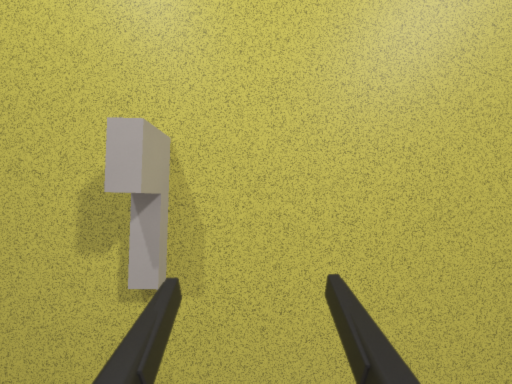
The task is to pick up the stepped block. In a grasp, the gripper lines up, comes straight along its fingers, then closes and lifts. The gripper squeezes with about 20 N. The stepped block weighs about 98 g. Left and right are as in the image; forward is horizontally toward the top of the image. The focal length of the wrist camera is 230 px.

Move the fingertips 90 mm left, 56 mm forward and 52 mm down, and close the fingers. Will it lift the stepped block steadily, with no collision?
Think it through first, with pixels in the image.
Open fingertips: [70, 172] and [167, 171]
Their height above the table: 62 mm
Way in: clear.
Between the pads: nothing. They close 7 mm short of it.
Answer: No.

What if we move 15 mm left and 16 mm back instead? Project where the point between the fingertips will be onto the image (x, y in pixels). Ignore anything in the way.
[220, 323]

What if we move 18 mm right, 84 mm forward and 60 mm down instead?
[278, 134]

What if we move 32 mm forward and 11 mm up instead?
[253, 215]

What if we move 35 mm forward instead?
[253, 206]

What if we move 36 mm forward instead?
[253, 204]

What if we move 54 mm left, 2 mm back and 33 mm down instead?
[160, 267]

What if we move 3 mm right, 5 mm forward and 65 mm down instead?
[256, 244]

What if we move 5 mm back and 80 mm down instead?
[252, 253]
